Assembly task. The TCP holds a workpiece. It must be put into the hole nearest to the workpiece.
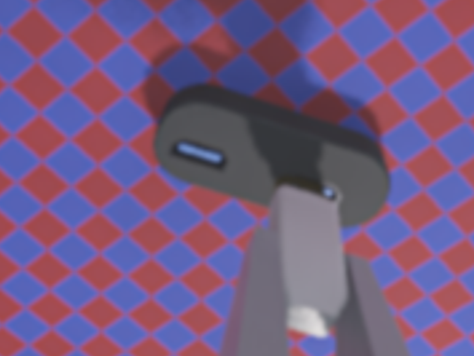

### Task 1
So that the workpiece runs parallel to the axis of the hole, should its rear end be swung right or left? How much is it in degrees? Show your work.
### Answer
Tip at [301, 185]
30 mm back along its center line: [305, 265]
If it were straight, that would be at [305, 265]
The difference has a component of 0.1 px left
At about 4.45 px/mm, that's 0.1 / 4.45 = 0.0 mm
Its rear end leans asin(0.0 / 30) = 0° that way
Answer: 0°
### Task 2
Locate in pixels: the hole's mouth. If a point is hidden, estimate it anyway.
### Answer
[312, 189]
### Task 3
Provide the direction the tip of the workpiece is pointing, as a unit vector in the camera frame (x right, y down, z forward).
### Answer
[-0.01, -0.36, 0.93]
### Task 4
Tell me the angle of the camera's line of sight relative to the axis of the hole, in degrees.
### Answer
36°
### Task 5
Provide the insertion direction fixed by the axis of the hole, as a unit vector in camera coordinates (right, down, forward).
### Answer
[-0.01, -0.36, 0.93]
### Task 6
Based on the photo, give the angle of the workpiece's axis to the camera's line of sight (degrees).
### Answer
36°
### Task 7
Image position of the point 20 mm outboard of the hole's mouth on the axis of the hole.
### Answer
[316, 240]
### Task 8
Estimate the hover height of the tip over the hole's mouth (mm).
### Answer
0.2 mm
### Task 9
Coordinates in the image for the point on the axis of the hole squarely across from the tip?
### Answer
[312, 190]
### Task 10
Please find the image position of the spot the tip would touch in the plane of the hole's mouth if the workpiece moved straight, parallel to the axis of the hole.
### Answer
[301, 185]
